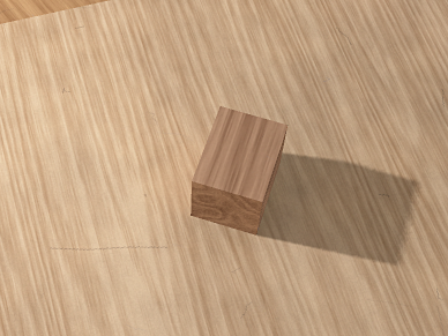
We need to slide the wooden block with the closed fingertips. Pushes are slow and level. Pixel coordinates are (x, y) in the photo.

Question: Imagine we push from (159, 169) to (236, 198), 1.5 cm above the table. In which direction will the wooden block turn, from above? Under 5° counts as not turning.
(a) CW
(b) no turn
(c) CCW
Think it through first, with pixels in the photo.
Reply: In the photo, it goes mostly right.
The center of mass is at (238, 171). Projected to the push's height, it's at (237, 176).
The push's line passes below the center of mass.
Pushing right, below the center of mass, turns it counterclockwise.
Answer: c
